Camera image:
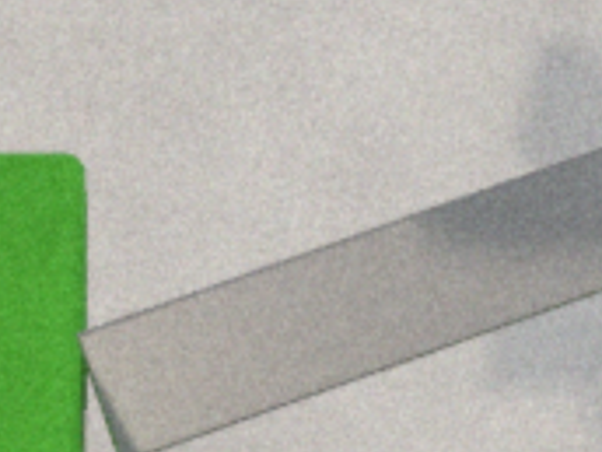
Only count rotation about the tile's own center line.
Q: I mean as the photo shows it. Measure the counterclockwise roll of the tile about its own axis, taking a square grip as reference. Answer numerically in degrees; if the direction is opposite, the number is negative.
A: 19.3
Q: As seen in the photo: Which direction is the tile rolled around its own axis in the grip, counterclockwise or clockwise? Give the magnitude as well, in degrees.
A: 19.3° counterclockwise
